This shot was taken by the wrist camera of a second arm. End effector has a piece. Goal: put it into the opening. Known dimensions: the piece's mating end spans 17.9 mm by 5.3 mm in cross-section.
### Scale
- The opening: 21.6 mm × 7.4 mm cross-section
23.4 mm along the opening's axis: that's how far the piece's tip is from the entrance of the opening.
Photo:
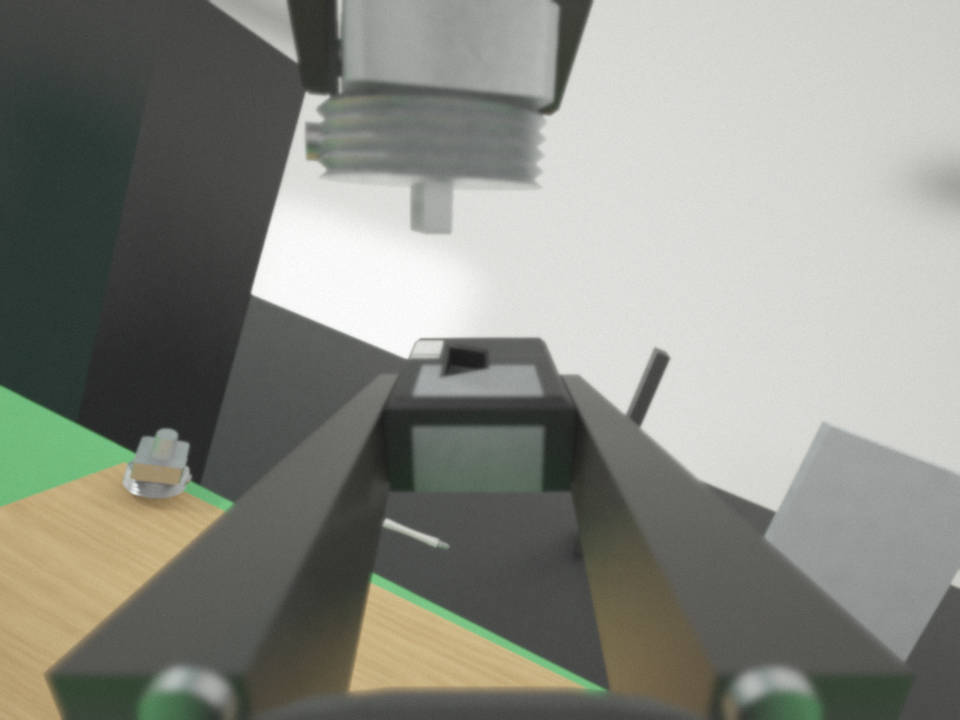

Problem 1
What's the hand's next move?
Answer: Swing the piece's tail end 2.4° left and 2.3° to the near side, pivoting on its leading end. Turn it 14.1° clockwise, as seen from its tail end. Move the piece 6.1 mm right. Then guide it straight in.
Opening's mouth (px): (466, 358)
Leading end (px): (431, 232)
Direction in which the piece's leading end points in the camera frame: [-0.04, 0.97, 0.25]
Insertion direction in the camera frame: [0.00, 0.96, 0.29]
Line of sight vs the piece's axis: 88.2°
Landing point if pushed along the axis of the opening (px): (434, 358)
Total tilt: 3.3°
